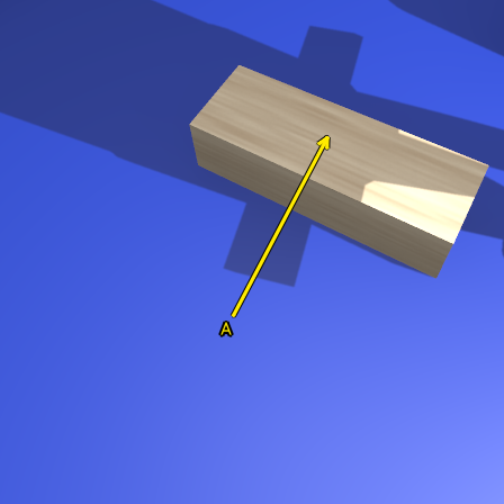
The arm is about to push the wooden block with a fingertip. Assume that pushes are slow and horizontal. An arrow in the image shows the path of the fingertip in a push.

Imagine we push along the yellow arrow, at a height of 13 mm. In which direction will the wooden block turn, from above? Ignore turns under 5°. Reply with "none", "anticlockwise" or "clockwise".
clockwise

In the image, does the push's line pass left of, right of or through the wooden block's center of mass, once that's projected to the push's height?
Left of it
